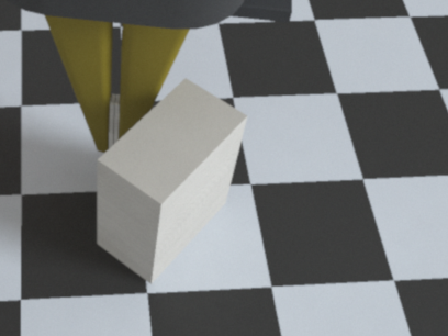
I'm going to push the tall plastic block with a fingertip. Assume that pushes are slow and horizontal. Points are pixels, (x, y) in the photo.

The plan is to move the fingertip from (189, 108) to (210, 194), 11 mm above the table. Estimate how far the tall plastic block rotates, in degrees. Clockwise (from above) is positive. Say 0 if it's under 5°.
18
